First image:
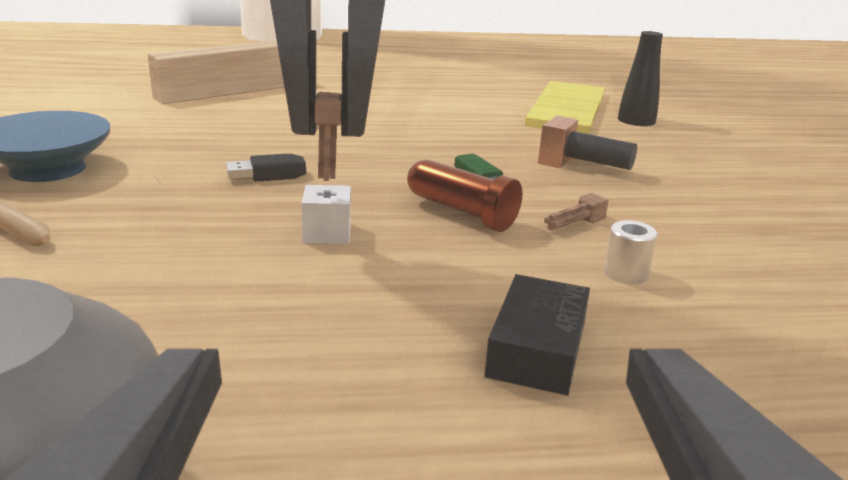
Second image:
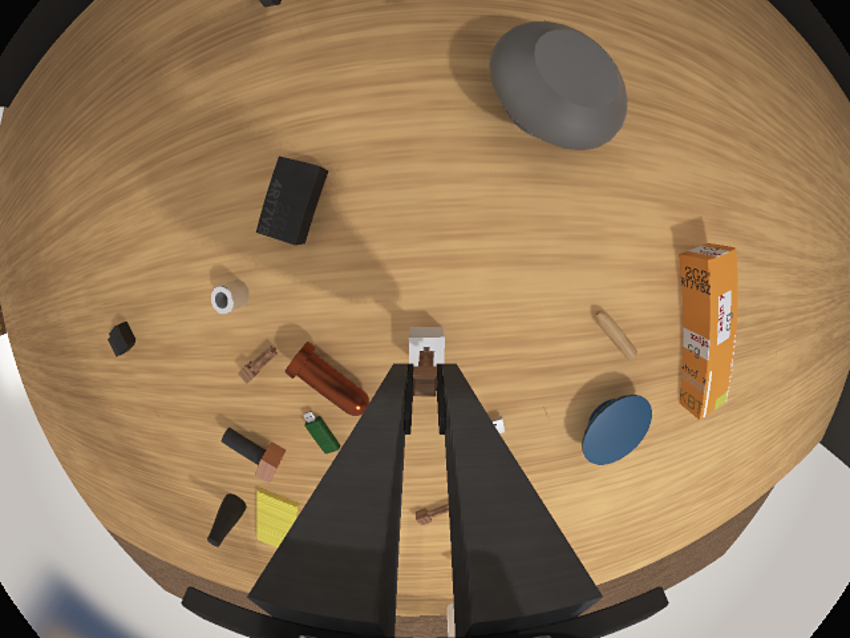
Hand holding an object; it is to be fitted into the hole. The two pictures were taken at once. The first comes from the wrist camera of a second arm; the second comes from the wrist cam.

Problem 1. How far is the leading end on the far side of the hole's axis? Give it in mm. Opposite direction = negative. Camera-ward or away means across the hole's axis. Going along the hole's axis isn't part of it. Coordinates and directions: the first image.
-3.5
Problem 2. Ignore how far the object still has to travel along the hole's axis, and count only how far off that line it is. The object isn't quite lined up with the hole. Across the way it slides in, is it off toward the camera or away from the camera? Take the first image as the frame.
toward
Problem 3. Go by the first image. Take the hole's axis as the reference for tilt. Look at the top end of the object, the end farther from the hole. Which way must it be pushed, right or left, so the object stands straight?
Left
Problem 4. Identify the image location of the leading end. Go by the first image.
(326, 177)
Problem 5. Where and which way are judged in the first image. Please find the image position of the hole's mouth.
(326, 194)
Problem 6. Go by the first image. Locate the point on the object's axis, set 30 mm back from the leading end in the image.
(328, 106)
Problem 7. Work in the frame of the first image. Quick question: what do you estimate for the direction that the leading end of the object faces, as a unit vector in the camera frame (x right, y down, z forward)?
[-0.08, 0.90, 0.44]
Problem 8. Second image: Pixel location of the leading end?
(426, 354)
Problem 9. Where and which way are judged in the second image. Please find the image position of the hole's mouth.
(426, 353)
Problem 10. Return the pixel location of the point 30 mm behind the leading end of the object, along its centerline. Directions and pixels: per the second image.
(425, 382)
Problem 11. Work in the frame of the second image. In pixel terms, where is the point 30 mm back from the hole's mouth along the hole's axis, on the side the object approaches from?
(427, 379)
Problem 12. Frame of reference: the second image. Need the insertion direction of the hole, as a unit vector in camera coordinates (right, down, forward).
[-0.01, -0.29, 0.96]
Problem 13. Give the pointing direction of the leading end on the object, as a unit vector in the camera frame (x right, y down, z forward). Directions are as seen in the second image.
[0.03, -0.29, 0.96]
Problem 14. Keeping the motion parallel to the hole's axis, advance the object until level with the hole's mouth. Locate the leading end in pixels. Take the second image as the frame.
(426, 348)
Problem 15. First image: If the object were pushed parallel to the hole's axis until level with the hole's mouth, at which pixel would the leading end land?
(326, 197)
